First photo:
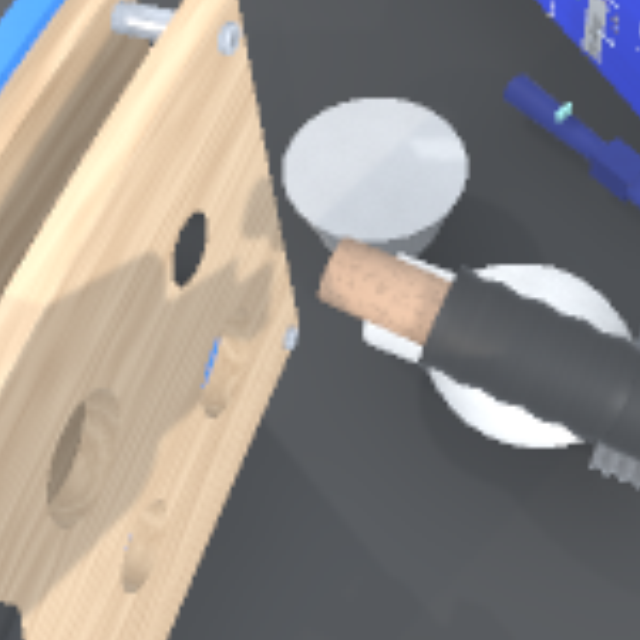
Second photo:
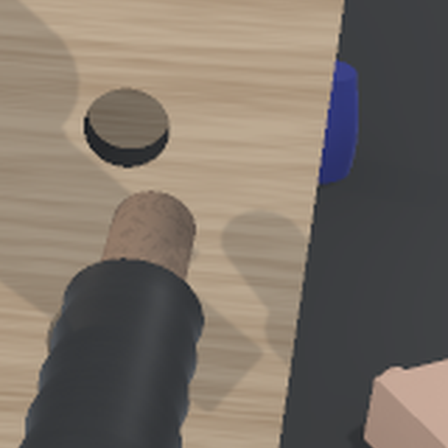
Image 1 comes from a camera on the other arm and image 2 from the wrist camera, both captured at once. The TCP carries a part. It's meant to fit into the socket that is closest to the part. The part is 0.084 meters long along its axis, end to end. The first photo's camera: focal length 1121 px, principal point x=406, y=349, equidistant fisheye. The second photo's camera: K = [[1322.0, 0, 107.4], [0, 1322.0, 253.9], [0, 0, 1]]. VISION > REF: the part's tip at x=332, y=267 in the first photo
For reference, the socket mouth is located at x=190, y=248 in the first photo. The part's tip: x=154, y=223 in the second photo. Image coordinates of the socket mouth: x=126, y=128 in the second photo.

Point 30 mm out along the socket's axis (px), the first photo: x=374, y=299
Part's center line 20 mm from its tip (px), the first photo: x=452, y=320
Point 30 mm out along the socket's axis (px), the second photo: x=110, y=233
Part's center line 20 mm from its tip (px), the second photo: x=129, y=326
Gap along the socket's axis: 21 mm
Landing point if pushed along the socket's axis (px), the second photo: x=162, y=150
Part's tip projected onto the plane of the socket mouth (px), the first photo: x=207, y=233

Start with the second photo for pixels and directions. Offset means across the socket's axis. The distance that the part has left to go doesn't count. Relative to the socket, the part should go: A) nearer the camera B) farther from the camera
A

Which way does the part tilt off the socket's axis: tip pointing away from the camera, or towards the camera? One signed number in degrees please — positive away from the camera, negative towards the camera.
-8.5

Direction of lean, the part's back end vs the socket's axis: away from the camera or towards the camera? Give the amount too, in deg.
8.5° away

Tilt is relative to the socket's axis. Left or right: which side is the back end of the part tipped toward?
Left

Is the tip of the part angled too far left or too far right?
Too far right

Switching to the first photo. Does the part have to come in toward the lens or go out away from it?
in

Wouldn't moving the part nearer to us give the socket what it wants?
Yes
